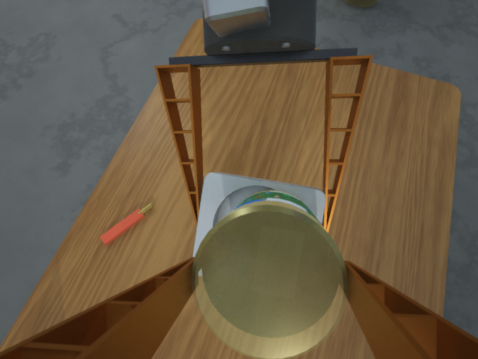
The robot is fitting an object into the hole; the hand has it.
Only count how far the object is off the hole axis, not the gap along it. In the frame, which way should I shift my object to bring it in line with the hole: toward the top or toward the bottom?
top
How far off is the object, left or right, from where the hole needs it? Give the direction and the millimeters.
11 mm right
